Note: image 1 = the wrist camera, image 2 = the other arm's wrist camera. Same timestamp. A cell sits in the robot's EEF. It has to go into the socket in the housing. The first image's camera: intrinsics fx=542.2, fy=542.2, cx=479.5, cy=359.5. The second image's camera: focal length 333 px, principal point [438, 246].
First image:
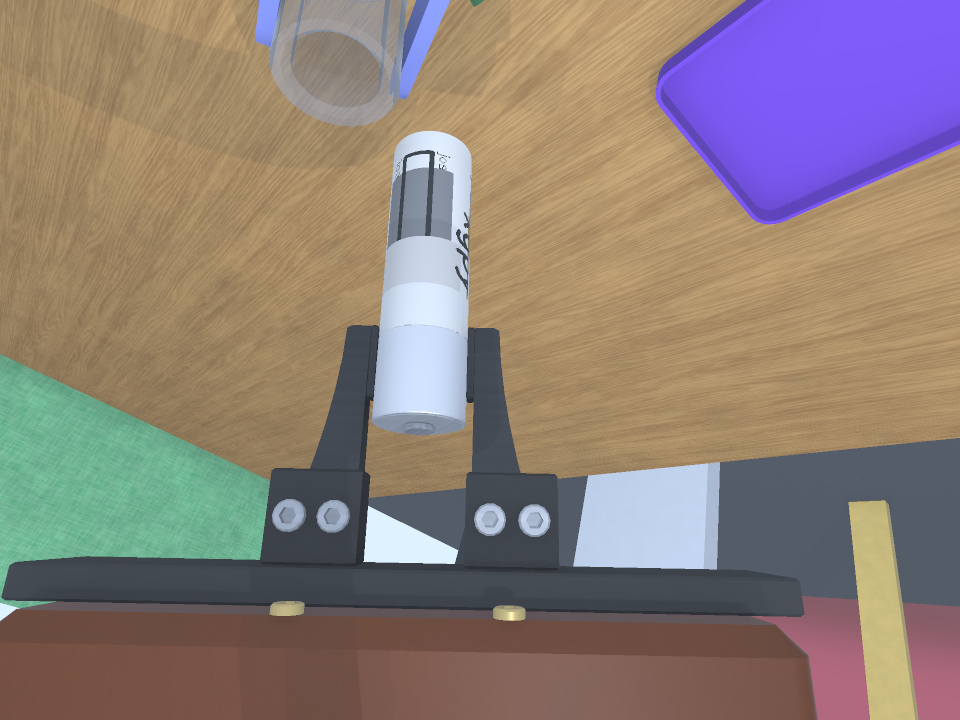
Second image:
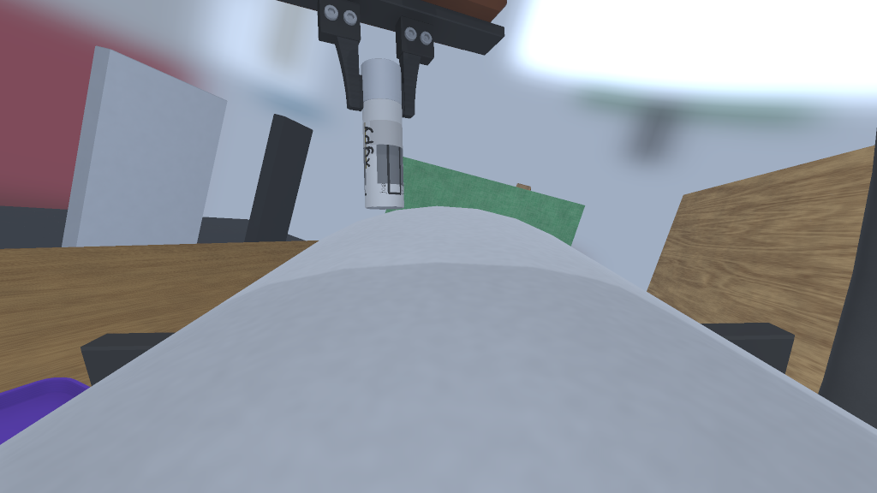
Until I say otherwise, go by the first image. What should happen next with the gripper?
Move the cell 23.4 mm left and 8.0 mm closer to the camera. Then guide it straight in.
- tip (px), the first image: [433, 158]
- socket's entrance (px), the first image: [336, 78]
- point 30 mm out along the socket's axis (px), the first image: [320, 188]
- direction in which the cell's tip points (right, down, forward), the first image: [0.01, -0.94, 0.35]
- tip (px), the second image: [384, 208]
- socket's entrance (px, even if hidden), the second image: [437, 229]
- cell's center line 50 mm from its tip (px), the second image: [381, 100]
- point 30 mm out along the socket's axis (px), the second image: [436, 165]
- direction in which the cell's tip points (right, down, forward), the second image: [0.02, 1.00, 0.05]
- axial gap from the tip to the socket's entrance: 10.5 mm
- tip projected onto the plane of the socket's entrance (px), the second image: [385, 230]
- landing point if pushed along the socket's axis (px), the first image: [435, 124]

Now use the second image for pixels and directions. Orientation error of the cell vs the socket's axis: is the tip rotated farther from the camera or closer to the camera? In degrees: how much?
0°
